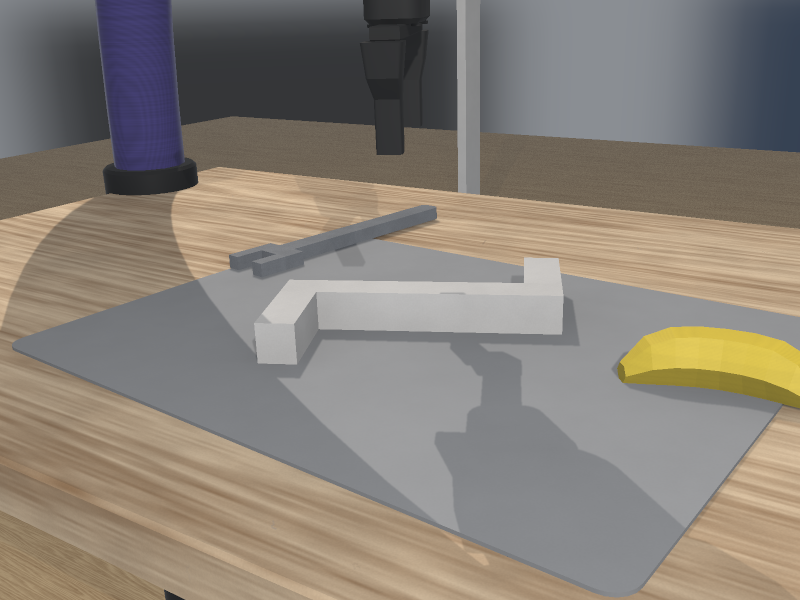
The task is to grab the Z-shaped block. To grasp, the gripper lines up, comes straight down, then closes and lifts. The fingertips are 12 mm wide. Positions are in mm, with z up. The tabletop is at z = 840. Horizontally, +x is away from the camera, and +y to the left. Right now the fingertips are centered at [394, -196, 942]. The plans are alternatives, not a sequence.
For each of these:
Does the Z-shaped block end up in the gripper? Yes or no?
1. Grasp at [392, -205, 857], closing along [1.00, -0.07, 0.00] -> Yes
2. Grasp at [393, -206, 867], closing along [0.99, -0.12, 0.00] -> No
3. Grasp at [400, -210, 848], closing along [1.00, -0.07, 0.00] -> Yes
